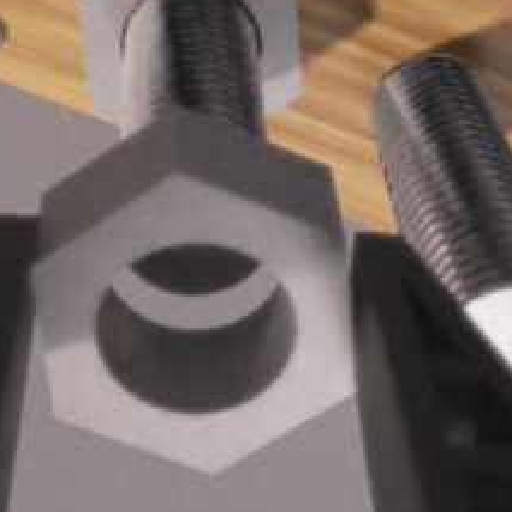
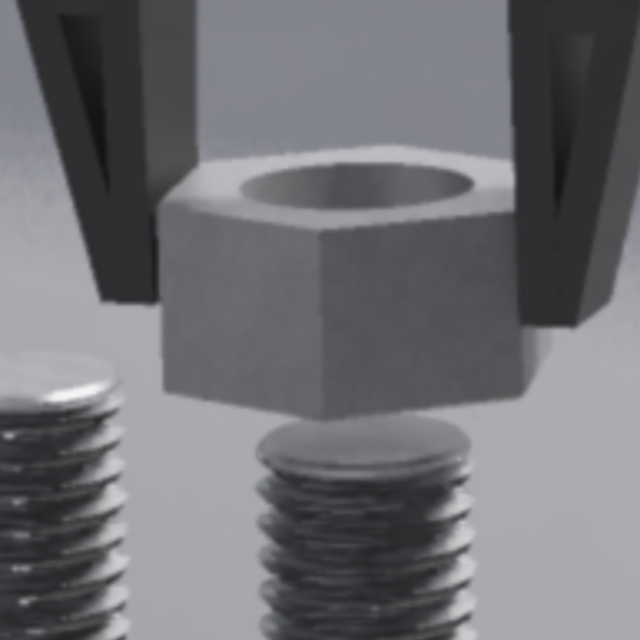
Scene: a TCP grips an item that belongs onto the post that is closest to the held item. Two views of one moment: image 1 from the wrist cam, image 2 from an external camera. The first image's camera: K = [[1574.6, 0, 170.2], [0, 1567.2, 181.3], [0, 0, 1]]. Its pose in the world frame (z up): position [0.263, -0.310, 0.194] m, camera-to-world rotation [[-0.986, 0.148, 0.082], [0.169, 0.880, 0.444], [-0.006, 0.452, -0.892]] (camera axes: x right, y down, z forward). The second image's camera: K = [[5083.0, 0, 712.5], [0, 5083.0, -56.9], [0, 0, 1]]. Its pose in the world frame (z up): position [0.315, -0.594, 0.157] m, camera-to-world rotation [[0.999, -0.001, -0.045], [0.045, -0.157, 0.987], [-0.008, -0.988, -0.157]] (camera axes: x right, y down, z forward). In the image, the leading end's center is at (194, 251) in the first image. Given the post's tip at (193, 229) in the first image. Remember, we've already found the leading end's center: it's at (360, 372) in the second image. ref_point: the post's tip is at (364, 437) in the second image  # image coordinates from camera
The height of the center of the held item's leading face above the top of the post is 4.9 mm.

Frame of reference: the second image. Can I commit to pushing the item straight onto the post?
Yes. It's lined up and straight, so guide it straight on.
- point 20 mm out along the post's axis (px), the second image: (358, 164)
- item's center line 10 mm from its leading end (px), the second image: (358, 235)
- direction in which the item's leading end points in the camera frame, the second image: [0.01, 0.99, 0.16]
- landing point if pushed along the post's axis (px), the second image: (362, 439)
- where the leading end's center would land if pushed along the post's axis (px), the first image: (194, 225)
